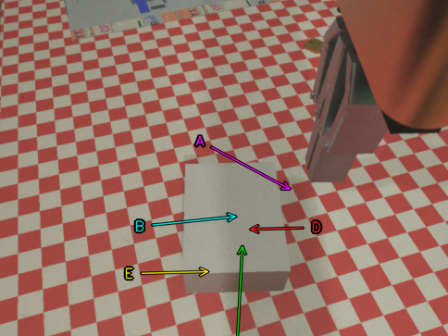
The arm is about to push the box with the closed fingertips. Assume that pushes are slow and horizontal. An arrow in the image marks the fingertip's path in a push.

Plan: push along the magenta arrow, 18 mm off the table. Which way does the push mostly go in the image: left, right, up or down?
right

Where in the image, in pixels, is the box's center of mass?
(232, 224)

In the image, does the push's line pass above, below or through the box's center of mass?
Above it

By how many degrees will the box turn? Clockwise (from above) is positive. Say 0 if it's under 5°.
29
